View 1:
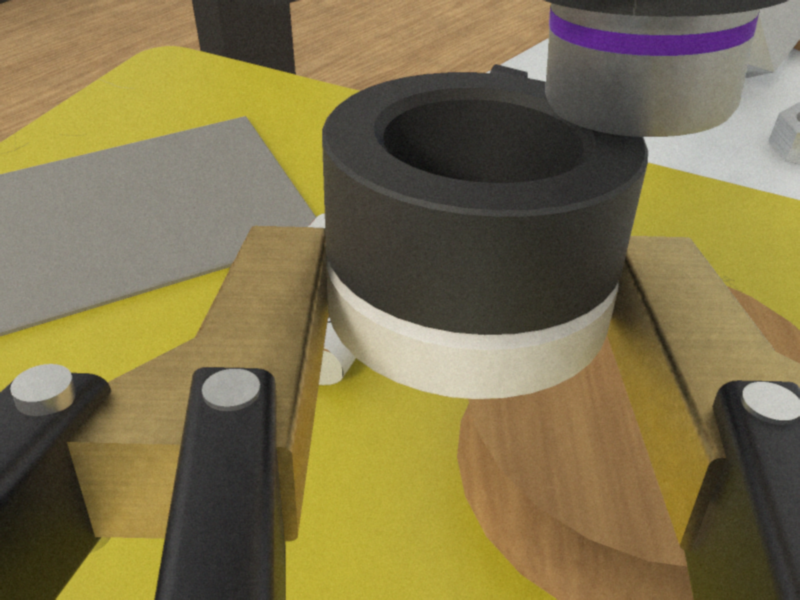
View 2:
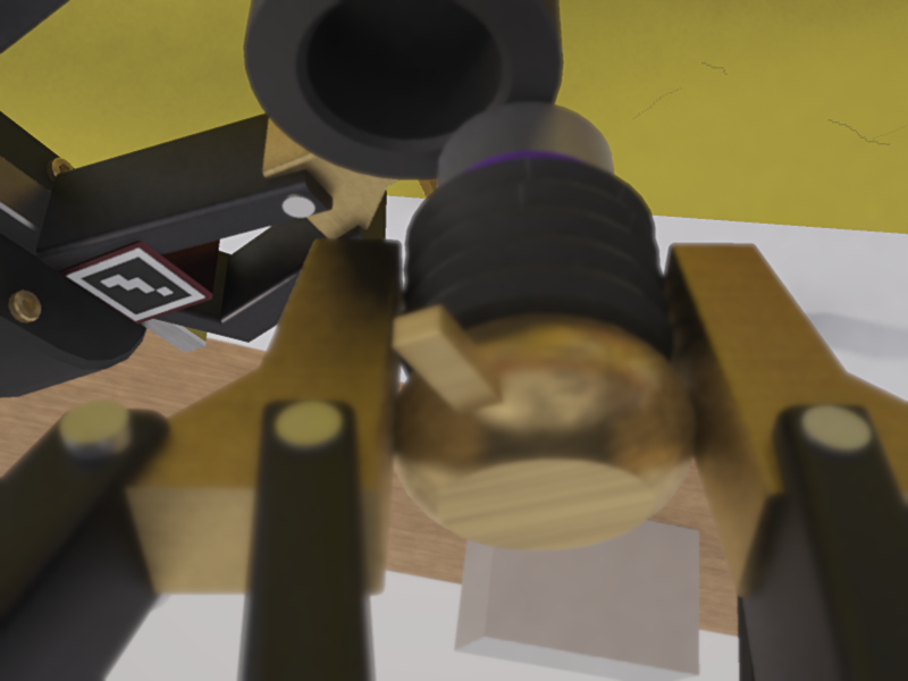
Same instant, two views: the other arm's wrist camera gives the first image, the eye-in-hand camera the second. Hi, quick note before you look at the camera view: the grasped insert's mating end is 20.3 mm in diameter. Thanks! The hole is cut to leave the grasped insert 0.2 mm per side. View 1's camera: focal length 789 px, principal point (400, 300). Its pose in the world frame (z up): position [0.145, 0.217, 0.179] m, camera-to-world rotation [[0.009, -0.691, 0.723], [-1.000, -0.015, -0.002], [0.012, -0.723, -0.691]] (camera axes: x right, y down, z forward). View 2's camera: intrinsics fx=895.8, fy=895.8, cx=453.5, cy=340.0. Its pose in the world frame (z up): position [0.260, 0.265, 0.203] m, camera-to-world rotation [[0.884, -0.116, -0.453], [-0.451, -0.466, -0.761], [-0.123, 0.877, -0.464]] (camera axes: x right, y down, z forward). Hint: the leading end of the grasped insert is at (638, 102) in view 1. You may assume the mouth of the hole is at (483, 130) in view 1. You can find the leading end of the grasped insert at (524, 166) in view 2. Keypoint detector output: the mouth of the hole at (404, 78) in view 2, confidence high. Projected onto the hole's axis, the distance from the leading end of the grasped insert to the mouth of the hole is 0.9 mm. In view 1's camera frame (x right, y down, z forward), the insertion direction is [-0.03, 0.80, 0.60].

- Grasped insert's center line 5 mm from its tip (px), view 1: (645, 56)
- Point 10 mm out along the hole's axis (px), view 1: (493, 33)
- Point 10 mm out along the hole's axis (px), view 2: (400, 150)
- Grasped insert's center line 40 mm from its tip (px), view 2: (543, 476)
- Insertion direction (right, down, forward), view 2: [0.01, -0.86, 0.50]
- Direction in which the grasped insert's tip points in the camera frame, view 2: [0.00, -0.82, 0.57]
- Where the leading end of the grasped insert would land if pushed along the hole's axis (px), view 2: (524, 160)
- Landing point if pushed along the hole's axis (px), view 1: (637, 110)

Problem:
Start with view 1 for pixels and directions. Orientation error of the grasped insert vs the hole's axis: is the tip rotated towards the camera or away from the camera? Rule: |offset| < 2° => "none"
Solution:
none

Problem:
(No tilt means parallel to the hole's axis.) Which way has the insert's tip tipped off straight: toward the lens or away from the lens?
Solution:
Toward the lens, by 2°.

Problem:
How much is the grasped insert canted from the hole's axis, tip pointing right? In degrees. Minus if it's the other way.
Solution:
4

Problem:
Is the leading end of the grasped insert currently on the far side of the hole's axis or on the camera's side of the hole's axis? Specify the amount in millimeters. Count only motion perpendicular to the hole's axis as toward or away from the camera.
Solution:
Far side, 10.0 mm

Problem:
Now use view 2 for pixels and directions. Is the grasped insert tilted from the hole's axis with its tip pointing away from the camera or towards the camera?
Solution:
Away

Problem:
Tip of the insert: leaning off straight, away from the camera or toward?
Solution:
Away
